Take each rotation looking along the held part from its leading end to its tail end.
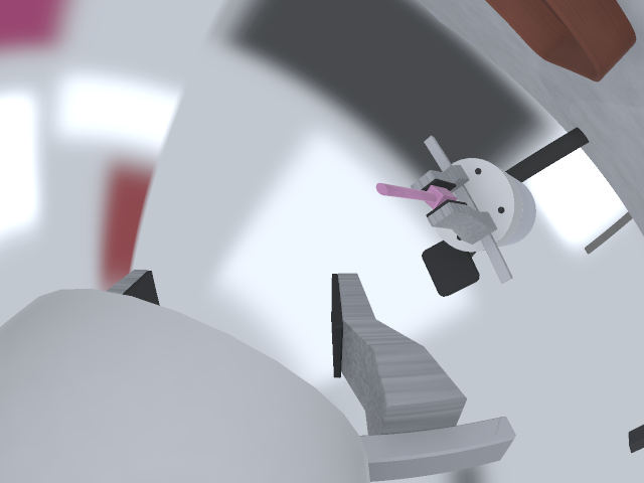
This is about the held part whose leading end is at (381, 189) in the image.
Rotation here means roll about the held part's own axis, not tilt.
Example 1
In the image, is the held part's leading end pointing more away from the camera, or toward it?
toward

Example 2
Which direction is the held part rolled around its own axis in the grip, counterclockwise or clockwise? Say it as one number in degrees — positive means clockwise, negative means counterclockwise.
-20

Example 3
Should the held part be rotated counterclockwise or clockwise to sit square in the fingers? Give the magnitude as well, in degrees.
20° clockwise
